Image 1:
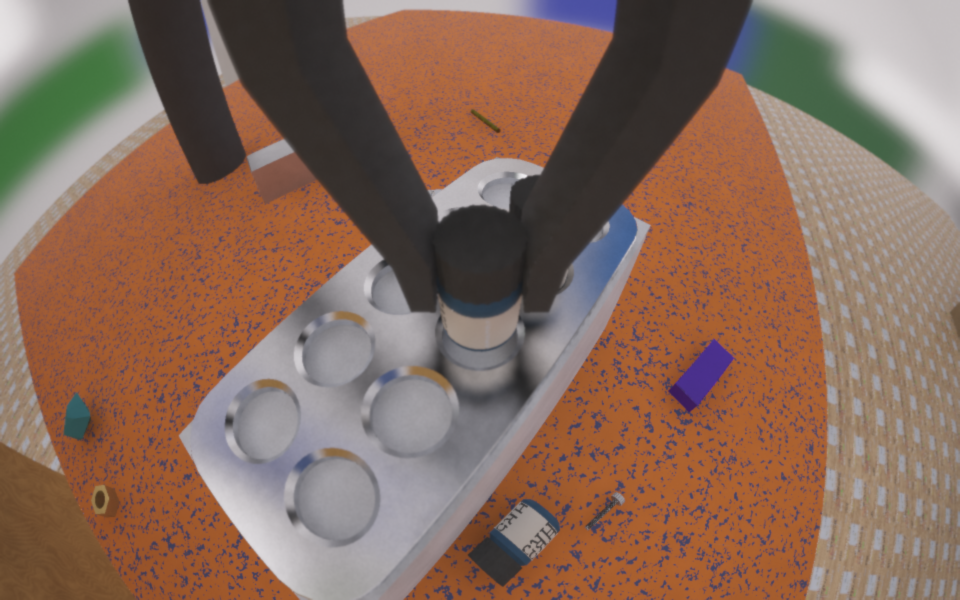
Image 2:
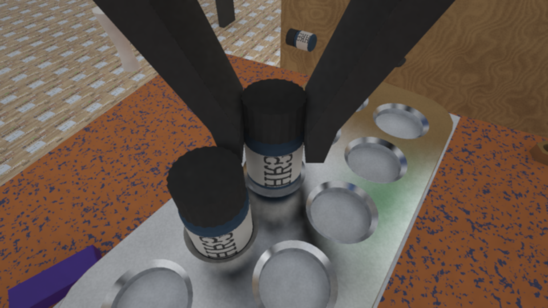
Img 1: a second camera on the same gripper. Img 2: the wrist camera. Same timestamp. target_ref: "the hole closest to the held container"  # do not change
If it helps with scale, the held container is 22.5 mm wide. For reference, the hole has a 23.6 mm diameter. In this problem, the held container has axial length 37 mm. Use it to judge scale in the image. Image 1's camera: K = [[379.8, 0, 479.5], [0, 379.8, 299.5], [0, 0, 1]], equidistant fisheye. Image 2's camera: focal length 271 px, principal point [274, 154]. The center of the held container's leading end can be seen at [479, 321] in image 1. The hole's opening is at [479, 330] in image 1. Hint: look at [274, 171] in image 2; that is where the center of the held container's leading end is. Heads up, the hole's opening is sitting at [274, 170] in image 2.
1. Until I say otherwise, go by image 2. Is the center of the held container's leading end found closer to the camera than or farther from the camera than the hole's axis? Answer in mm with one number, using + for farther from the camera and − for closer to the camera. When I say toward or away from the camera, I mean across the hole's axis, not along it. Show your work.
Image 2: lower end at [274, 171], hole at [274, 170]
Image 1: lower end at [479, 321], hole at [479, 330]
Let g be the gap along the axis, d the offset away from image 2's camera, and s the offset to the right in image 2
s ≈ 0.0 mm
In image 2 it looks -0.5 mm out along the axis: 0.62 g + 0.78 d = -0.5
In image 1 it looks 2.8 mm out along the axis: 0.54 g - 0.84 d = 2.8
Solving: g = 1.9 mm, d = -2.1 mm
Answer: -2.1
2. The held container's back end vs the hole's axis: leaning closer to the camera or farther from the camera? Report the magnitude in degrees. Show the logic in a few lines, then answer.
Lower end at [274, 171]
30 mm back along its center line: [273, 113]
If it were straight, that would be at [273, 116]
The difference has a component of 3.2 px farther from the camera
At about 1.91 px/mm, that's 3.2 / 1.91 = 1.7 mm
Its back end leans asin(1.7 / 30) = 3° that way, so its lower end points closer to the camera
Answer: farther, 3 degrees
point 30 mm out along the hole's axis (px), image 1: [479, 263]
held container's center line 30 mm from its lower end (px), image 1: [480, 257]
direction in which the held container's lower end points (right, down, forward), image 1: [0.00, 0.56, 0.83]
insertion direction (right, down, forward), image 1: [0.00, 0.60, 0.80]
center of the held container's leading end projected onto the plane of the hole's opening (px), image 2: [274, 174]
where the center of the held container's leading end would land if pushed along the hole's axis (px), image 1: [479, 324]
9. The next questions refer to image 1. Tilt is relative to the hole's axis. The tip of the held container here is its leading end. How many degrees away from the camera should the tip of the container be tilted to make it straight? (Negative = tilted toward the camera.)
-3°
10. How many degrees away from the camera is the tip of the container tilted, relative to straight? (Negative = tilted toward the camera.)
3°
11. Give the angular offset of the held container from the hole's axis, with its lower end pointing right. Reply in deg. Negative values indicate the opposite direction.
0
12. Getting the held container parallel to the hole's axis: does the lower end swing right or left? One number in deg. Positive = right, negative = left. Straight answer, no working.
0
